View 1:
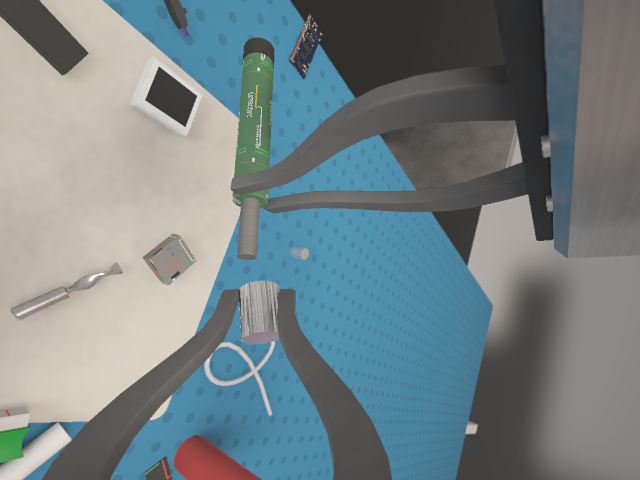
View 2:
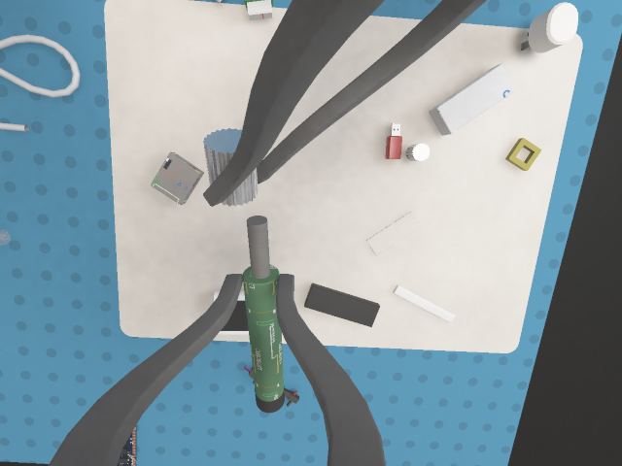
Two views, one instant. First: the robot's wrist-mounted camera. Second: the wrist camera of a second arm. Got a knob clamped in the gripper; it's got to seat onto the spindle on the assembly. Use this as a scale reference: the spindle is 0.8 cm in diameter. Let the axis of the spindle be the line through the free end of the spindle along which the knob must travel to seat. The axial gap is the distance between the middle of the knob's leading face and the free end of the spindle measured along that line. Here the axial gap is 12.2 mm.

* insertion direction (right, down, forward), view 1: [0.00, -0.94, 0.34]
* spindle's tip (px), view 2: (257, 220)
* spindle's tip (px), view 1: (246, 257)
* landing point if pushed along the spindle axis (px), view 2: (237, 221)
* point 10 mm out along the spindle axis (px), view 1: (245, 280)
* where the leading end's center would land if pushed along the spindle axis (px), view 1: (260, 261)
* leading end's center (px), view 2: (234, 192)
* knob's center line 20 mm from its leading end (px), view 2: (230, 141)
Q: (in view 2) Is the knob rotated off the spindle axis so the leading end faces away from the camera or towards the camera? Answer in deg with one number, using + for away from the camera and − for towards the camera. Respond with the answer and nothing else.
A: 13
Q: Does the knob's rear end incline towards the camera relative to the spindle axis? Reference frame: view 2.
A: yes
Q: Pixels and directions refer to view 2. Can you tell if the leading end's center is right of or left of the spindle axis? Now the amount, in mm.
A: left, 7 mm
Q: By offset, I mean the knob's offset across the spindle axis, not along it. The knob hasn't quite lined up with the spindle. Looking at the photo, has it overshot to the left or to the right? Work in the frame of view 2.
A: It has overshot to the left.
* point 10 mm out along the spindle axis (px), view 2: (255, 196)
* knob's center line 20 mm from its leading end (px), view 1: (263, 336)
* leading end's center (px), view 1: (259, 289)
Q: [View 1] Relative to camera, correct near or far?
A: Near
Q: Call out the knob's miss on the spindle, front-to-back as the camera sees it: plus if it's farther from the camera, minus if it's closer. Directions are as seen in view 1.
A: +5 mm
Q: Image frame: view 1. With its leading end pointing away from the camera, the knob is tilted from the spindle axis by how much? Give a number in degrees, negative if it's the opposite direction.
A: 11
